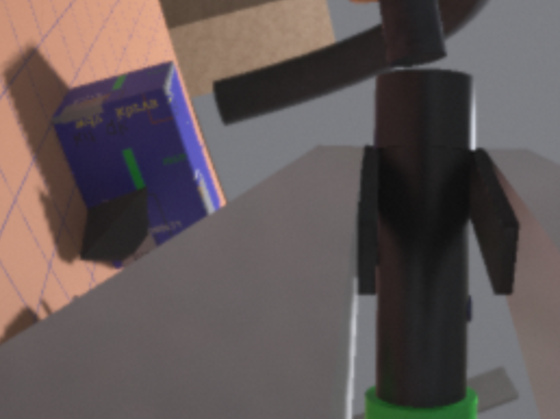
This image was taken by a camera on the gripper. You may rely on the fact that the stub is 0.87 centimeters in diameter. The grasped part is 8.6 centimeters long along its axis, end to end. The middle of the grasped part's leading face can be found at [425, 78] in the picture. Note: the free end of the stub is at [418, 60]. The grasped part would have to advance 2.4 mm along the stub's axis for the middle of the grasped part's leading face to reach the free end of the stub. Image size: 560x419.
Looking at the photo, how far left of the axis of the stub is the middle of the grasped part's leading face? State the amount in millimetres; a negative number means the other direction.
-0.6
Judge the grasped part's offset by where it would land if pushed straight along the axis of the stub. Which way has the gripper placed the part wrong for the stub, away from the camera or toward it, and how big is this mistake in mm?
Away from the camera, 2.6 mm.
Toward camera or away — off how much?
2.6 mm away from the camera.
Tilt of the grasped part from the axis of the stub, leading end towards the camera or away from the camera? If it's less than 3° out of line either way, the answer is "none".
none
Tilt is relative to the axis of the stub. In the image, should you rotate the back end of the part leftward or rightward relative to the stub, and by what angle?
Rightward, 11°
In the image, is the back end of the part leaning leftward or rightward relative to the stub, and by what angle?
Leftward, 11°
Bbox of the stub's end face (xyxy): [389, 51, 447, 67]
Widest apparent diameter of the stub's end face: 59 px
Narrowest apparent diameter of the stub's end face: 12 px
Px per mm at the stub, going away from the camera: 1.4
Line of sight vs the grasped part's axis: 79°
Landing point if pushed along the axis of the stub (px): [422, 62]
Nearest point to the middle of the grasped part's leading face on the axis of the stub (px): [421, 75]
